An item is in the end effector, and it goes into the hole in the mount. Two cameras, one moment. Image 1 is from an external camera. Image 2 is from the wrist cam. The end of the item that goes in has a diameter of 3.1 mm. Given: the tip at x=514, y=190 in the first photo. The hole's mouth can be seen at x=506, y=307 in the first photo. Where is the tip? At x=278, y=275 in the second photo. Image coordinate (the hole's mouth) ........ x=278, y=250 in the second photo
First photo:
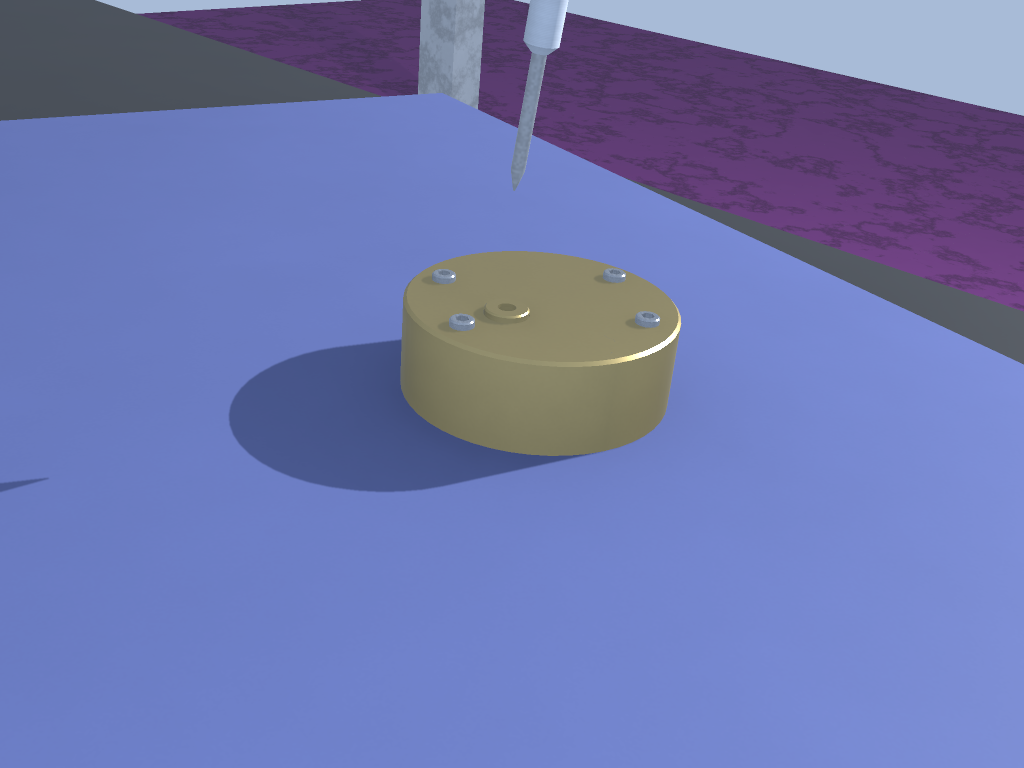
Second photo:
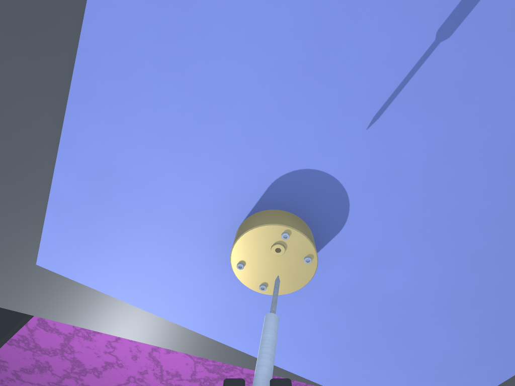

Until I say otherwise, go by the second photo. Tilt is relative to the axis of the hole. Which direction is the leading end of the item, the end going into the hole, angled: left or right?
right
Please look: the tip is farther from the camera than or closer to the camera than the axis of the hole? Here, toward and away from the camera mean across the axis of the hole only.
closer
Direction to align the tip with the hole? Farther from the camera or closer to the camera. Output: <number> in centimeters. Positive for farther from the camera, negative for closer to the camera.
0.1
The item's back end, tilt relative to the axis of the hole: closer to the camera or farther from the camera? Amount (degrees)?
0 degrees
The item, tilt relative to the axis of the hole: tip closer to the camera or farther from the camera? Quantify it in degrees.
0 degrees
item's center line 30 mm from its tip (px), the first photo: x=539, y=51
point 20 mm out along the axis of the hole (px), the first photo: x=514, y=224
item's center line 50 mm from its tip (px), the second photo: x=266, y=352
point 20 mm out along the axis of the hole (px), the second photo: x=278, y=268
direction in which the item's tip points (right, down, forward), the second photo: [0.18, -0.39, 0.90]
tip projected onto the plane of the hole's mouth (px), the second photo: x=278, y=248
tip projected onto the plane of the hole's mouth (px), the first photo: x=504, y=308
